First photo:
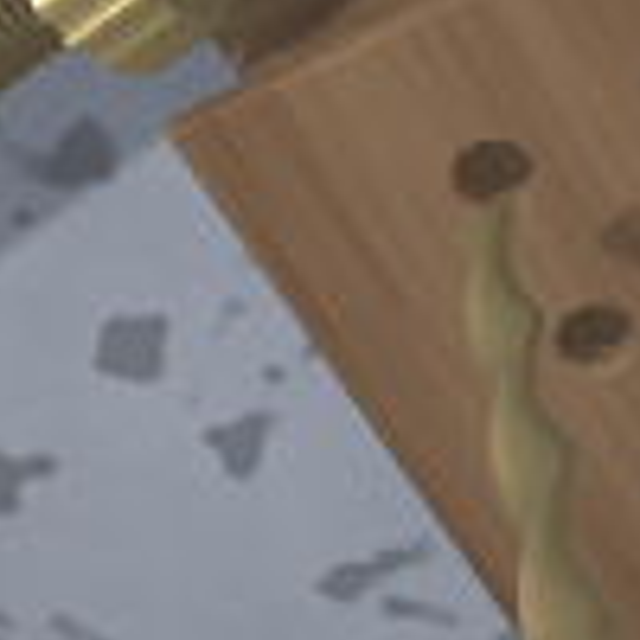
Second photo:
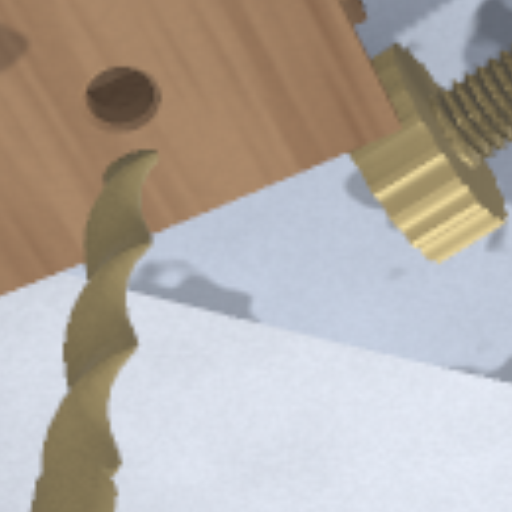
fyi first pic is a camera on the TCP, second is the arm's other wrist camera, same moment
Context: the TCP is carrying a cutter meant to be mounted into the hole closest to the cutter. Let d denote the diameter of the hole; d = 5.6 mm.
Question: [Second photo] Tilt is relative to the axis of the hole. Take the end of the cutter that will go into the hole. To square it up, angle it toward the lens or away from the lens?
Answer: Toward the lens
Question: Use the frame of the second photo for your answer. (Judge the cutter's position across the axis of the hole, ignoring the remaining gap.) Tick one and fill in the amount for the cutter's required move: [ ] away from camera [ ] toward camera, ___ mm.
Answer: Toward camera, 1.1 mm
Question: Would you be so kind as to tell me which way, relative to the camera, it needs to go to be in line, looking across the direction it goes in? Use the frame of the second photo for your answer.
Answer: Toward the camera
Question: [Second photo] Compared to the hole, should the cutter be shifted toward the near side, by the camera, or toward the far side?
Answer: Toward the near side, 1.1 mm.
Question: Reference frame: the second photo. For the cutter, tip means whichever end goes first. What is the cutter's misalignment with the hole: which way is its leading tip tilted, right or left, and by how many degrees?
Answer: Right, 8 degrees
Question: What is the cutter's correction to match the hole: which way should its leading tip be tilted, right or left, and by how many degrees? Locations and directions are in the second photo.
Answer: Left, 8 degrees
